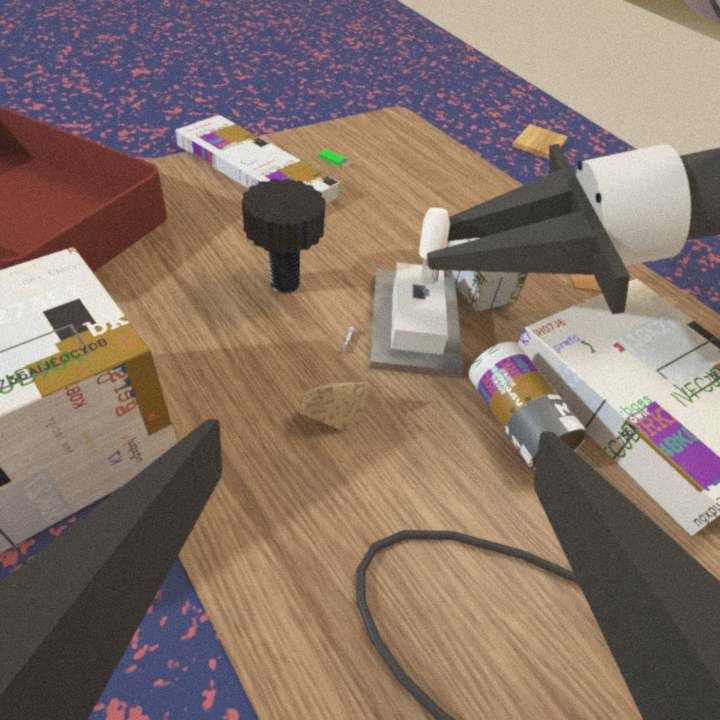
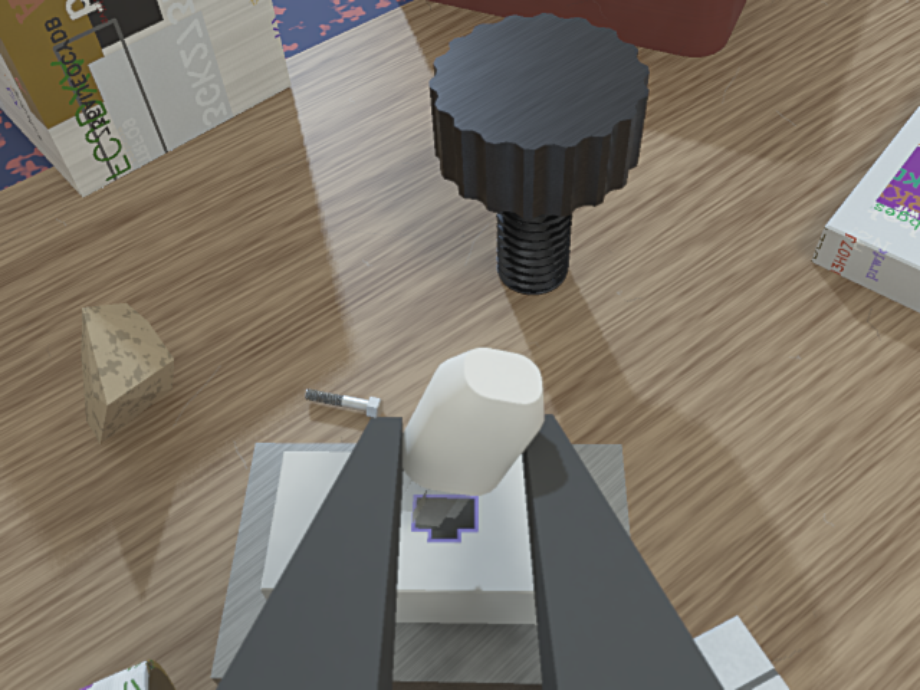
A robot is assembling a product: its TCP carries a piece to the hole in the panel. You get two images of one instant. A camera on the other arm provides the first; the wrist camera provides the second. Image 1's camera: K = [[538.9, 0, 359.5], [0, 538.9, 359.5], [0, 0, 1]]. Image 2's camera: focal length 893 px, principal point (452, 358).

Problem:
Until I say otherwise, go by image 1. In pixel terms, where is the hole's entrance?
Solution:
(419, 291)
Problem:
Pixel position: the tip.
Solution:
(427, 280)
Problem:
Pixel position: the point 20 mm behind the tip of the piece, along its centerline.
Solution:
(432, 247)
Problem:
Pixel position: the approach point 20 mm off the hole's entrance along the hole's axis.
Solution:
(425, 265)
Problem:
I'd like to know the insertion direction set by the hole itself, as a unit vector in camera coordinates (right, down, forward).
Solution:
[-0.10, 0.66, 0.74]
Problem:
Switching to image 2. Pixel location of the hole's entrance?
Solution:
(445, 513)
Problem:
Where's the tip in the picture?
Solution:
(425, 498)
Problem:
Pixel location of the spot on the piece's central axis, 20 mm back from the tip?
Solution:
(459, 445)
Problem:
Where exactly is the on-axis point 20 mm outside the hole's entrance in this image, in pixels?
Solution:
(439, 462)
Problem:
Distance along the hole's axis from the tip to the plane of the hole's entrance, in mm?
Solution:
12 mm
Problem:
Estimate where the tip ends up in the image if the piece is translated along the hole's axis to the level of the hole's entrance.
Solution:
(429, 526)
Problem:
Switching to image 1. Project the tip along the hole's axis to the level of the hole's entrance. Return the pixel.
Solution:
(423, 295)
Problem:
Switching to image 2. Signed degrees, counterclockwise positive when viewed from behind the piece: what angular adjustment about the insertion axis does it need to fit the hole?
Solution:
-2
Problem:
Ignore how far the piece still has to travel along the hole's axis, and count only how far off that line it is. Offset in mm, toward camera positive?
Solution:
2 mm
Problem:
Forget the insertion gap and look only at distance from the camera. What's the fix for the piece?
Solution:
Move it away from the camera.
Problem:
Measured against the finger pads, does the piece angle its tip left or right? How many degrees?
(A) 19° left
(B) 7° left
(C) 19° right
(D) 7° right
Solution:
A
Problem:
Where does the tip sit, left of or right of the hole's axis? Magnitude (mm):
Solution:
3 mm left
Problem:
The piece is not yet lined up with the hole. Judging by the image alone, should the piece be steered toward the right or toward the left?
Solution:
Toward the right
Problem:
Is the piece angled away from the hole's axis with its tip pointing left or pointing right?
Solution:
left
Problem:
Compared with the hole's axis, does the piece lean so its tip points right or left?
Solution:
left
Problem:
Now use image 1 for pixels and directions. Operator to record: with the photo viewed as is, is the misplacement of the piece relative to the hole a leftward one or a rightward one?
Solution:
Rightward
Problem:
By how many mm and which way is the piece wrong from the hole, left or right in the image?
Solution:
3 mm right
